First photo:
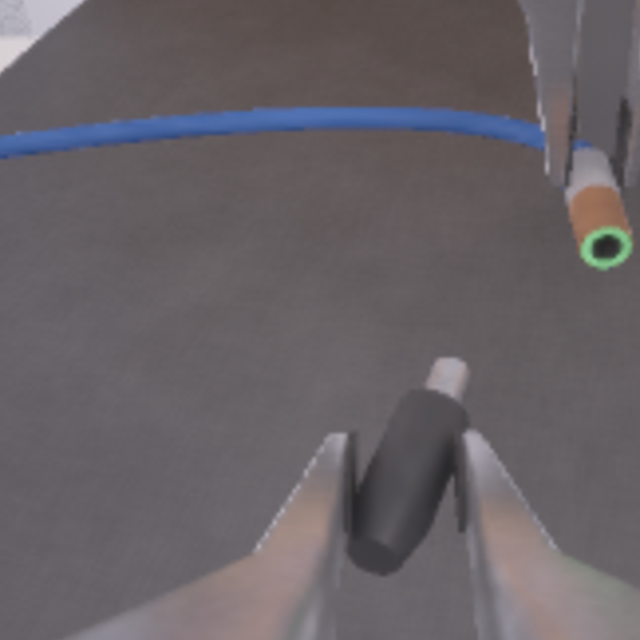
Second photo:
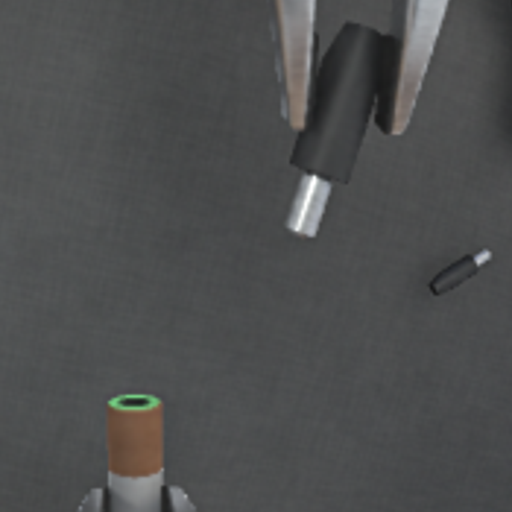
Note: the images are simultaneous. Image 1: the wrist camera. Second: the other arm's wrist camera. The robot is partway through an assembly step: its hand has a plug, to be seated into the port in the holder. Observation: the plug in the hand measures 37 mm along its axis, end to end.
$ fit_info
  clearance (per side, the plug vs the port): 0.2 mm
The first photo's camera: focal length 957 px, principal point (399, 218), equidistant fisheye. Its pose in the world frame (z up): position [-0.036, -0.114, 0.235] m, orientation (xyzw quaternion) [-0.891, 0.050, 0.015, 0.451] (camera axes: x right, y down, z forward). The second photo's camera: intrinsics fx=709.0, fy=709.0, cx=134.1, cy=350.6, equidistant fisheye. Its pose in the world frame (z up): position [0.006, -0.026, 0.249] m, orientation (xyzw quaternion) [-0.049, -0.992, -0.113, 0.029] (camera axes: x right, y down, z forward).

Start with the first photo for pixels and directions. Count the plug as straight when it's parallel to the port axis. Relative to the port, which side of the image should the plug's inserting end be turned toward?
Left
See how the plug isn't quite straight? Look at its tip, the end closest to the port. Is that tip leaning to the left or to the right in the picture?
Right
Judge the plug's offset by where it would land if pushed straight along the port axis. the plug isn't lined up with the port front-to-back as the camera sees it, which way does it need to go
back, away from the camera
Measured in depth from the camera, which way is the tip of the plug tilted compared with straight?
Away from the camera
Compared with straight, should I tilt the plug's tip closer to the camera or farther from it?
Closer to the camera.
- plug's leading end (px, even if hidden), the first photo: (453, 368)
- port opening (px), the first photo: (606, 247)
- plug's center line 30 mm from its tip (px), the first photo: (390, 516)
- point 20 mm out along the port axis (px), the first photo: (627, 328)
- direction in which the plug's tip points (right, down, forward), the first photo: [0.30, -0.50, 0.81]
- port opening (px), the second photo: (134, 402)
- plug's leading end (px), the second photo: (297, 235)
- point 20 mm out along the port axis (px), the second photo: (132, 286)
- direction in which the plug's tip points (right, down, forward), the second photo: [-0.28, 0.91, 0.29]
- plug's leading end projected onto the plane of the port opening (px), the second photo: (293, 399)
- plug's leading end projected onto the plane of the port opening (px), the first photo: (446, 247)
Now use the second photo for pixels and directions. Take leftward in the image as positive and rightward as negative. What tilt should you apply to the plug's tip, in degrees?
-18°
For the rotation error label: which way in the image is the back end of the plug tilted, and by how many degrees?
Right, 18°
